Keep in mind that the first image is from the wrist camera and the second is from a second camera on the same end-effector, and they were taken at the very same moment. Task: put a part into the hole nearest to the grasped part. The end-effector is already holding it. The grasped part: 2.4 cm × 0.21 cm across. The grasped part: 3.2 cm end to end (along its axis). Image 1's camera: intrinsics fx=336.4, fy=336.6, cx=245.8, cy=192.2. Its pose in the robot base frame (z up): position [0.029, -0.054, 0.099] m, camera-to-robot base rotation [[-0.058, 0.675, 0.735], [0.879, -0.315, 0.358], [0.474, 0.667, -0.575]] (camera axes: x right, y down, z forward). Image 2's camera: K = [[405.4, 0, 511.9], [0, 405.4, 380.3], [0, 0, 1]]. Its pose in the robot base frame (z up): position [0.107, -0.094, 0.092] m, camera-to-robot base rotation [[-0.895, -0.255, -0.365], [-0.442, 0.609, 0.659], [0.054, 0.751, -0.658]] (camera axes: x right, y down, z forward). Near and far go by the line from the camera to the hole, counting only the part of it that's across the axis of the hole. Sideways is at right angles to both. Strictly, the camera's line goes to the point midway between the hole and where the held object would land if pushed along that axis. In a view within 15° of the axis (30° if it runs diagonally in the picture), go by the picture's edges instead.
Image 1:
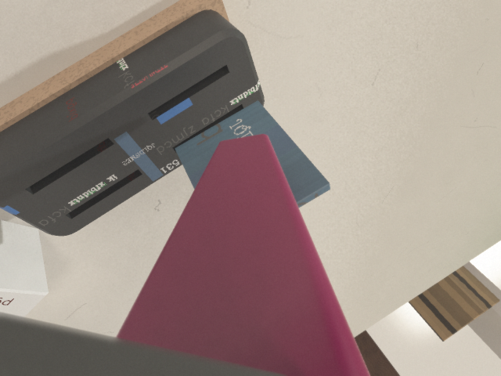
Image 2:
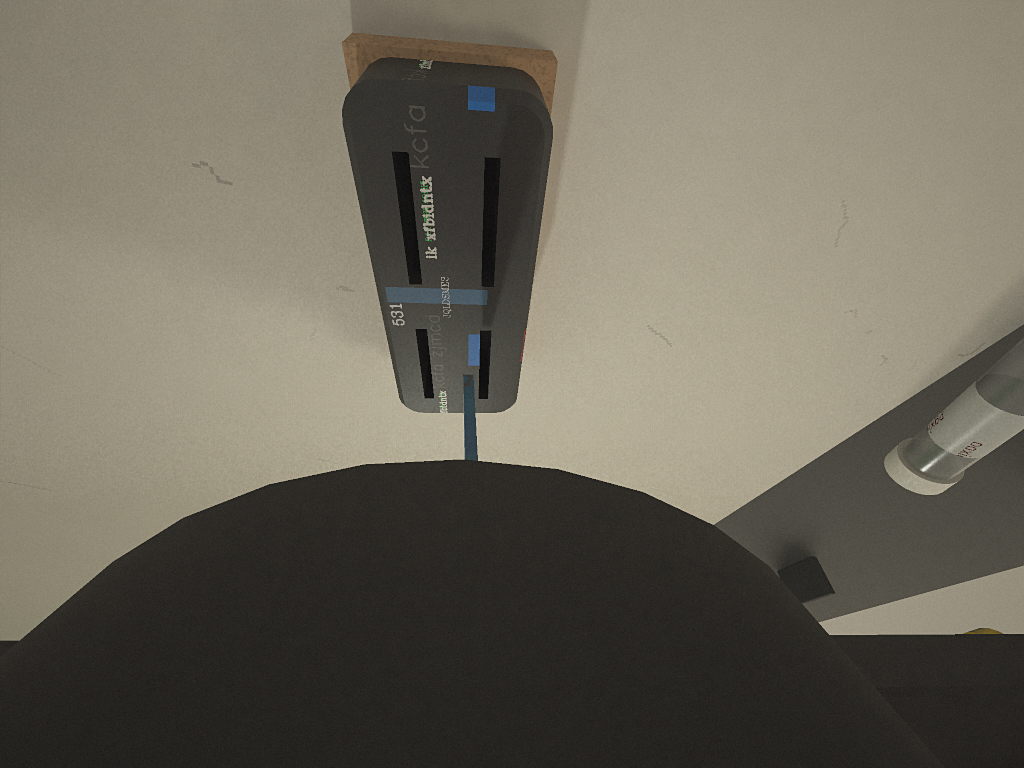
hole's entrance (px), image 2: (484, 367)
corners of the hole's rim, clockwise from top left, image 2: (480, 330), (491, 330), (487, 398), (478, 398)
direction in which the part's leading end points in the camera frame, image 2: [-0.10, -0.71, 0.69]
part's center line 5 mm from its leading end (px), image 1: (225, 138)
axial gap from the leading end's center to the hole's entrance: 12.8 mm
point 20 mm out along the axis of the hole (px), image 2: (485, 435)
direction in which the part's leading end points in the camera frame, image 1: [-0.41, -0.67, 0.61]
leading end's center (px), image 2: (468, 411)
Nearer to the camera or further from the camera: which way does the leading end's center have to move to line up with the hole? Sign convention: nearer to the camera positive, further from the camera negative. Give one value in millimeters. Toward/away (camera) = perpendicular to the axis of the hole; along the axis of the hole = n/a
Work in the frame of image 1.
3.8
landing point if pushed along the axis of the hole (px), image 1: (197, 101)
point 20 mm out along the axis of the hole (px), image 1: (221, 135)
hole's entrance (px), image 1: (189, 92)
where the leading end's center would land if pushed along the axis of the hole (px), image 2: (469, 370)
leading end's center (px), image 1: (217, 126)
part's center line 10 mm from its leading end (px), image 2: (469, 447)
